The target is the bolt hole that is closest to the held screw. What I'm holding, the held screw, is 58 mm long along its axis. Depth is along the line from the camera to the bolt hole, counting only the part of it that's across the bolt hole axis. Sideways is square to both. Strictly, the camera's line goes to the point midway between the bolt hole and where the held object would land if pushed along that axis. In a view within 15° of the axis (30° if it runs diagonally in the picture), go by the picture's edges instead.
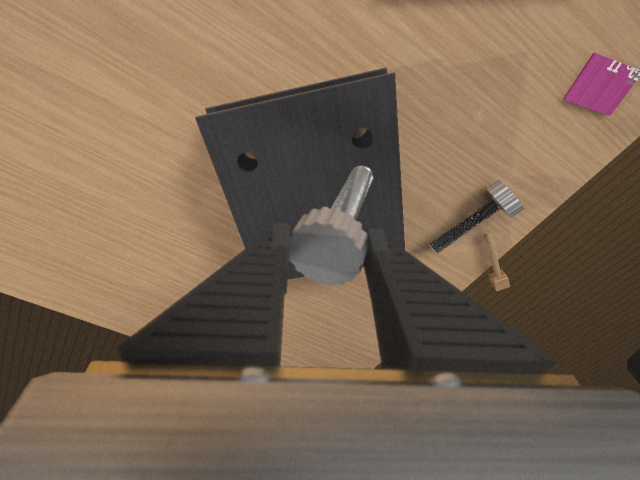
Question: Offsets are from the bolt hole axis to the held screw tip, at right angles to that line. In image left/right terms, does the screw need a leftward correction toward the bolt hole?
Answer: No

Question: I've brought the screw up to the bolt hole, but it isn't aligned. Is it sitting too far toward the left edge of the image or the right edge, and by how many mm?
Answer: The left edge, 6.4 mm

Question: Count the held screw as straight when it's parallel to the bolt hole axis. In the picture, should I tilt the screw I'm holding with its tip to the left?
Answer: Yes

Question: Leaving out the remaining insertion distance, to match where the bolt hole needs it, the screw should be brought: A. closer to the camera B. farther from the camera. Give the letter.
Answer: A

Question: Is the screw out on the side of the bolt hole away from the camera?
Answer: Yes
